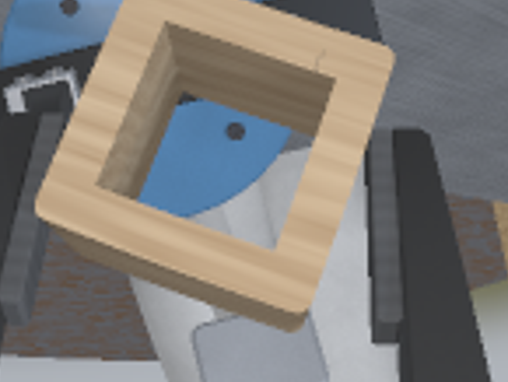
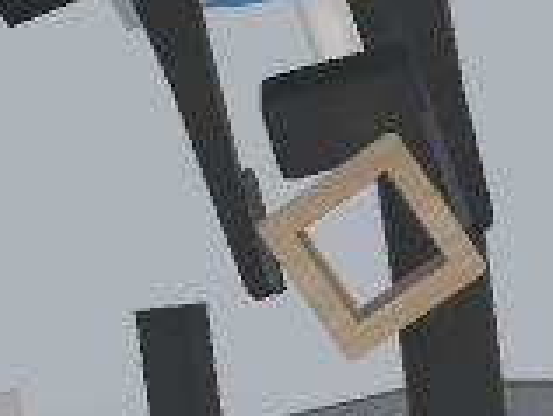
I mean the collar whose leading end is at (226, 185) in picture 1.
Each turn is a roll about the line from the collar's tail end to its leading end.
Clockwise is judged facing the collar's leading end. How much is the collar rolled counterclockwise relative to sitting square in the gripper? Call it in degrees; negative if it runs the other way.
18

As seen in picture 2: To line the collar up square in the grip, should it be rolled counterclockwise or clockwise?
Clockwise

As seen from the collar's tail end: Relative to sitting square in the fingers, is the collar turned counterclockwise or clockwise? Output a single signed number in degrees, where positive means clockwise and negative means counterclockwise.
18

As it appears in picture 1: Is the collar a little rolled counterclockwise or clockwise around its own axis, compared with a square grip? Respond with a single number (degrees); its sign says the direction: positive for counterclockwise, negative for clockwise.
-18
